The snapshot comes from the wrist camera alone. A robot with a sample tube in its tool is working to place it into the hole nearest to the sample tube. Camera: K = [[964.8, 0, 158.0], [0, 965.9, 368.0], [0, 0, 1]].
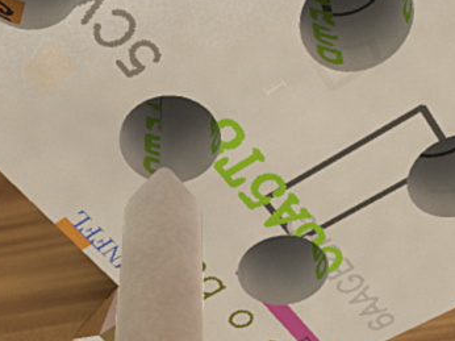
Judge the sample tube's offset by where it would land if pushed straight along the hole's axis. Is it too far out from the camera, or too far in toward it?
Too far out from the camera, 4 mm.
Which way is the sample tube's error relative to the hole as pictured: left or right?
Left
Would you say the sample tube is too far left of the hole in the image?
Yes
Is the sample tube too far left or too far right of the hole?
left
